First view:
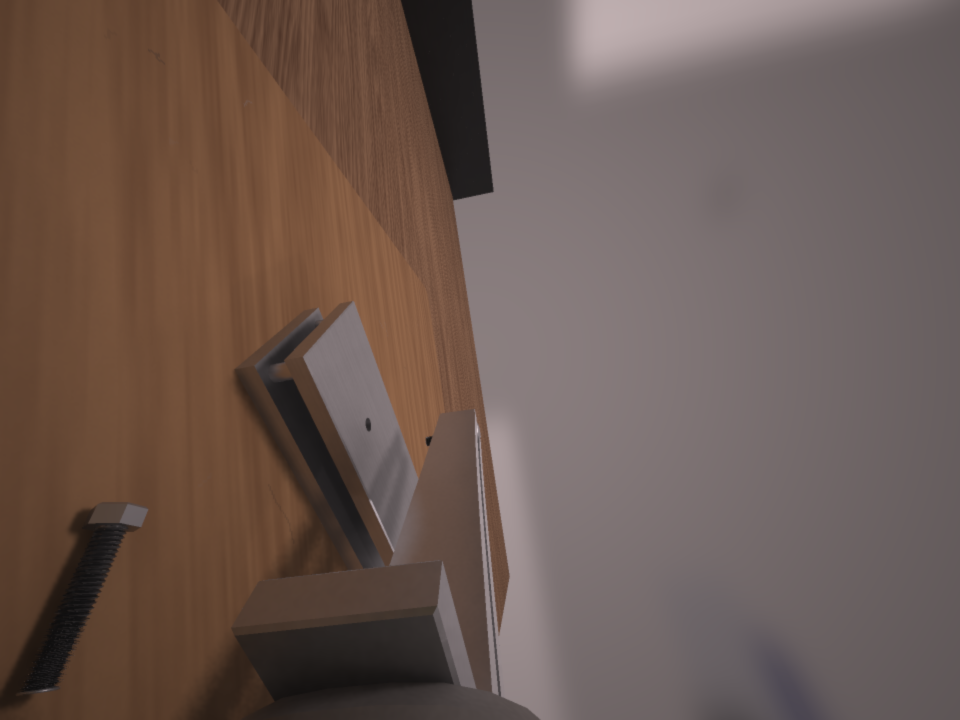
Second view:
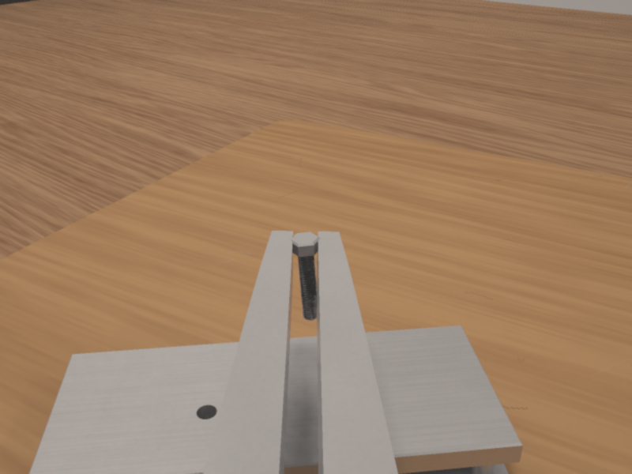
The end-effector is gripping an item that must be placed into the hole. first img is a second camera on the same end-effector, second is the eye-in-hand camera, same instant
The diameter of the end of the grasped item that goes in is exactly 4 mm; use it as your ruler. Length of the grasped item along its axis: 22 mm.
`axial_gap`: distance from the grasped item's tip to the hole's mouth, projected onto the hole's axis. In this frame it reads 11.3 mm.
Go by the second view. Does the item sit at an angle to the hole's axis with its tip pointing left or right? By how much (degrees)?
right, 3°
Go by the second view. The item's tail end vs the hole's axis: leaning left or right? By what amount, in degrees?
left, 3°
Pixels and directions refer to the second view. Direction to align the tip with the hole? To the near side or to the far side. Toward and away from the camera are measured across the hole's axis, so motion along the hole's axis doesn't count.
near side
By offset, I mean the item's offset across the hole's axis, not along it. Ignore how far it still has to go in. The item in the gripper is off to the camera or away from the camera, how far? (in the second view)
Away from the camera, 18 mm.
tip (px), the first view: [426, 441]
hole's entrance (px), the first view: [368, 424]
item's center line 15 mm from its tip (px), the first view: [462, 434]
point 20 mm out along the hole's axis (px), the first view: [426, 414]
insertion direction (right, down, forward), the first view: [-0.98, 0.18, 0.07]
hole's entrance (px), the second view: [206, 412]
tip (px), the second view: [310, 316]
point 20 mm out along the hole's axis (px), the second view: [198, 340]
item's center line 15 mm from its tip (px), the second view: [306, 263]
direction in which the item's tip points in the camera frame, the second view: [0.06, 0.88, 0.47]
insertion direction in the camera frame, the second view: [0.01, 0.88, 0.47]
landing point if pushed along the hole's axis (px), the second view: [311, 352]
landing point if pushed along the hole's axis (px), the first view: [399, 446]
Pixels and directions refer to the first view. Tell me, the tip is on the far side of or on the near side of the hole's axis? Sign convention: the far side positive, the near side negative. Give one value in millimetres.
30
